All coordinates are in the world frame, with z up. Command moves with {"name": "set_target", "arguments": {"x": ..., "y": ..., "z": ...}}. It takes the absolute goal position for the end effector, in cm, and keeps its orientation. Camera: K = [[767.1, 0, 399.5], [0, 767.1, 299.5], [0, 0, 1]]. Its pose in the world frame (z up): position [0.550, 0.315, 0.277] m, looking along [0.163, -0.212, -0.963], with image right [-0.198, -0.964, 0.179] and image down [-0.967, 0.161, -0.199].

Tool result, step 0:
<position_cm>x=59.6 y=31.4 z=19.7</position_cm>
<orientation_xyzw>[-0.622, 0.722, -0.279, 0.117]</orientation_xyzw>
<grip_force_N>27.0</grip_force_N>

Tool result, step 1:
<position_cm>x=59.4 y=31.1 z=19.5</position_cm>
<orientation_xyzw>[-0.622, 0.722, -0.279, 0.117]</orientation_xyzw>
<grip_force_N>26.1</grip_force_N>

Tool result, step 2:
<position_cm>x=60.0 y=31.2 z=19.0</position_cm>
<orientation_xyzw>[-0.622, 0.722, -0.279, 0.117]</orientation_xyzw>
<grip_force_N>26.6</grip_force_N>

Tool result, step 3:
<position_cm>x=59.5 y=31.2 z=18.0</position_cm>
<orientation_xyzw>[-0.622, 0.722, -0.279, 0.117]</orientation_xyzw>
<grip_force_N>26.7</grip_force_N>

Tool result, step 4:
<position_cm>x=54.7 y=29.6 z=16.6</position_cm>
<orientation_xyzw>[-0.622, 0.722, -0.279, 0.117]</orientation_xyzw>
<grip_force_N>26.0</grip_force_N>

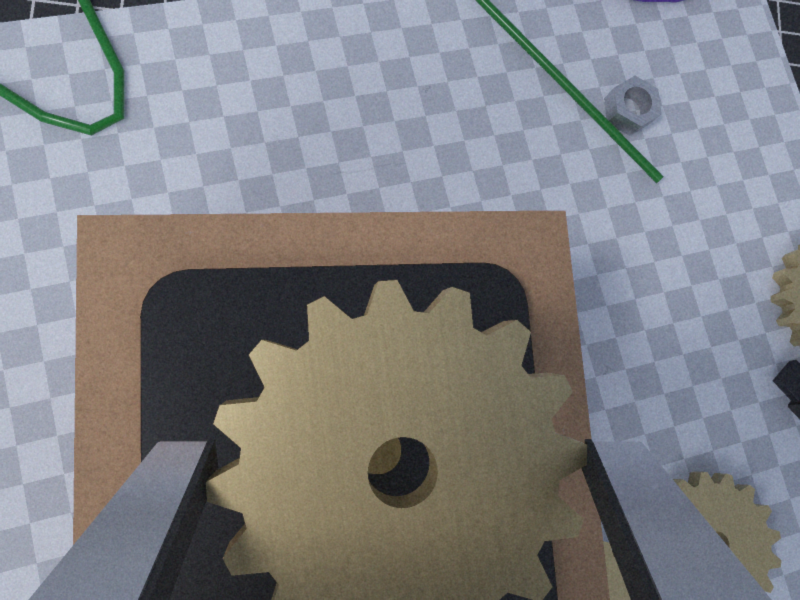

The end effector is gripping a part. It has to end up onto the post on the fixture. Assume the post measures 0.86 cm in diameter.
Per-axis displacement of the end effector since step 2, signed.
x=-5.3 y=-1.6 z=-2.4

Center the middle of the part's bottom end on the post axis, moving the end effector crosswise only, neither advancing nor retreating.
{"name": "set_target", "arguments": {"x": 54.9, "y": 29.4, "z": 16.6}}
